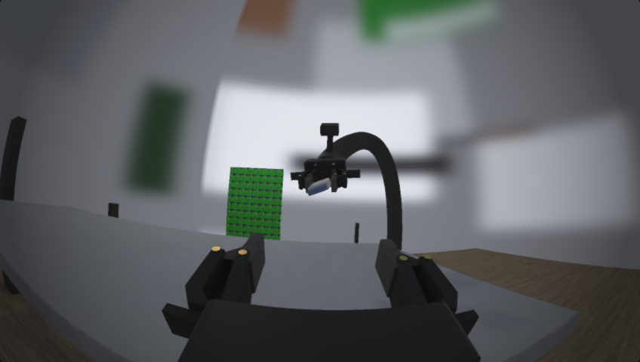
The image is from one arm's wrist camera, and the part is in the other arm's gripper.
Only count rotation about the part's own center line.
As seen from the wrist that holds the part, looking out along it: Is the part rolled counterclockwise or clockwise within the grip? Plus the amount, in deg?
20° clockwise
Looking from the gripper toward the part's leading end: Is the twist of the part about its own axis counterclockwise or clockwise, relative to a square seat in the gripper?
clockwise
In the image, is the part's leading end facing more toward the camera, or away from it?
toward
